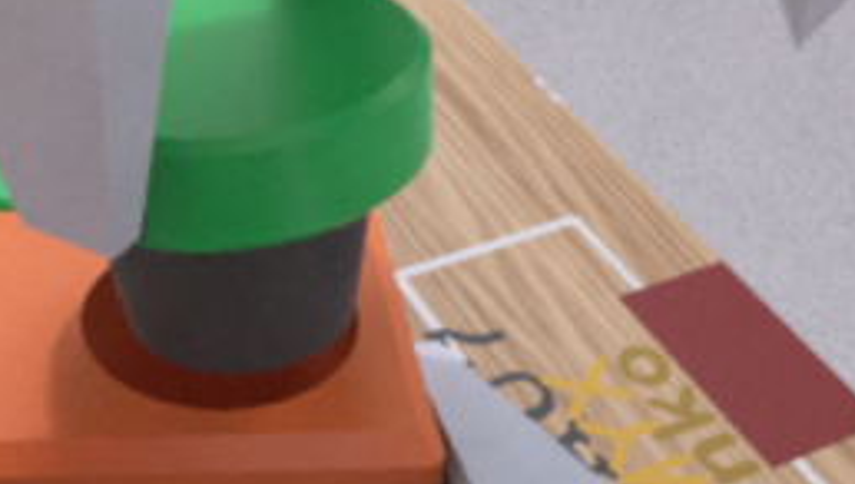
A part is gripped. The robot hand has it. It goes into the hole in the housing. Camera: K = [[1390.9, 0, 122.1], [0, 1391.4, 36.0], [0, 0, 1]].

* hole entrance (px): (218, 313)
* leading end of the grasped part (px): (241, 302)
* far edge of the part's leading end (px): (240, 240)
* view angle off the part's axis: 55°
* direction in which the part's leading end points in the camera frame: [0.11, 0.91, 0.40]
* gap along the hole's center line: 1.9 mm
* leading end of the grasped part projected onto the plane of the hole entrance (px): (241, 319)
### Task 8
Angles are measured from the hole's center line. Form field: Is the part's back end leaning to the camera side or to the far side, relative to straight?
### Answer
The back end leans 3° to the far side.
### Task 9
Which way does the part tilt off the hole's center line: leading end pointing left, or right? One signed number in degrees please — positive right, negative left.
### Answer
5
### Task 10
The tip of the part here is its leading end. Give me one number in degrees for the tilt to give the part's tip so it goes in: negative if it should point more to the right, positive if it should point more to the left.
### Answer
+5°
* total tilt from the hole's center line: 5°
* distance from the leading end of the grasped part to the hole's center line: 2.2 mm
